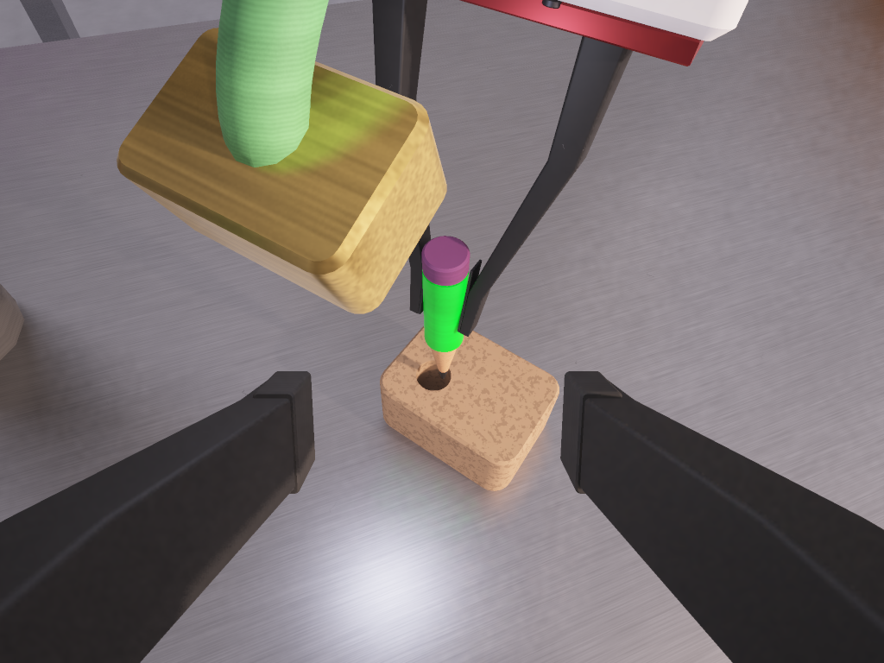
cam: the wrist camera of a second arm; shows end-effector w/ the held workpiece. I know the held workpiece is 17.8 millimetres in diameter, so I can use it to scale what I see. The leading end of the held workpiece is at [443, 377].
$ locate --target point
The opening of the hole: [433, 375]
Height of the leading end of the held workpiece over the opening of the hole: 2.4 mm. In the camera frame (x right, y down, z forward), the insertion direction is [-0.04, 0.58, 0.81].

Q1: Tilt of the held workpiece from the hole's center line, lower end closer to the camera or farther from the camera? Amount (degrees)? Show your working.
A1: If it were straight, the held workpiece would be seen about 31° from end-on
It's seen about 28° from end-on
Its tail end leans 31 - 28 = 3° closer to the camera, so its lower end points farther from the camera
So: 3° farther
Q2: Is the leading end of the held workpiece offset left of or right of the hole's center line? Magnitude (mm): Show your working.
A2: Lower end at [443, 377], hole at [433, 375]
Gap along the axis ≈ 2.4 mm
Pushed straight in, it lands at [442, 379]
Its miss has a component of 9.5 px right
Scale that way ≈ 1.93 px/mm
Offset = 9.5 / 1.93 = 4.9 mm
So: 4.9 mm right
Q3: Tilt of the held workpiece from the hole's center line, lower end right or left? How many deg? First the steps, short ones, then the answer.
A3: Lower end at [443, 377]
50 mm back along its center line: [444, 323]
If it were straight, that would be at [448, 319]
The difference has a component of 3.5 px left
At about 2.28 px/mm, that's 3.5 / 2.28 = 1.5 mm
Its tail end leans asin(1.5 / 50) = 2° that way, so its lower end points right
So: 2° right
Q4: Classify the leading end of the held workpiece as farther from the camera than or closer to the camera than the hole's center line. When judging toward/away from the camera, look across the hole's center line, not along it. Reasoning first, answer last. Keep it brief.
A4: Lower end at [443, 377], hole at [433, 375]
Gap along the axis ≈ 2.4 mm
Pushed straight in, it lands at [442, 379]
Its miss has a component of 3.8 px closer to the camera
Scale that way ≈ 1.67 px/mm
Offset = 3.8 / 1.67 = 2.3 mm
So: Closer
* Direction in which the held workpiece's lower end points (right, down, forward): [-0.01, 0.54, 0.84]
